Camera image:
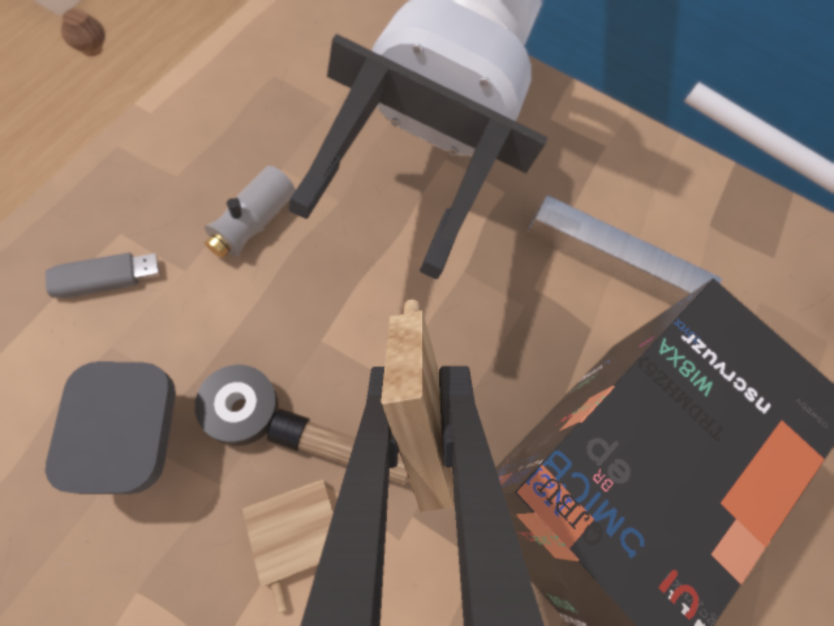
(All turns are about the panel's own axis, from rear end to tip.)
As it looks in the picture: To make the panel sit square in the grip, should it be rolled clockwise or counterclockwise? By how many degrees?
clockwise, 13°

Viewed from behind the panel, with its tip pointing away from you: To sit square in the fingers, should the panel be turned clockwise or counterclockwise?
clockwise
